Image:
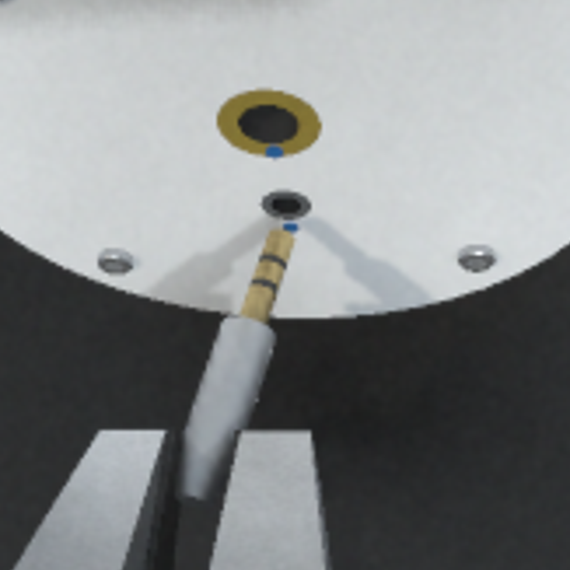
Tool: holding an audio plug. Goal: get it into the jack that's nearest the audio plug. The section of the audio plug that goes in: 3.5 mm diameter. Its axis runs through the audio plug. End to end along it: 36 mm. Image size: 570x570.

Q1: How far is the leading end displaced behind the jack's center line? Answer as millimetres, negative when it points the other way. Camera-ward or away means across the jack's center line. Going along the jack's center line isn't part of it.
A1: 0.4
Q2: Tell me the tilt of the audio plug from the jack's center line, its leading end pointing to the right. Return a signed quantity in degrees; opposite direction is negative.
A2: 12.1
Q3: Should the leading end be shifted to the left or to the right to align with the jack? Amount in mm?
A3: 0.0 mm
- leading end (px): [283, 234]
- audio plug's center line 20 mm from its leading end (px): [233, 376]
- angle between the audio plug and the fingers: 15.2 degrees
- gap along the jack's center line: 4.0 mm
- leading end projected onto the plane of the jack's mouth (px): [285, 207]
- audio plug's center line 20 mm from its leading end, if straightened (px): [270, 381]
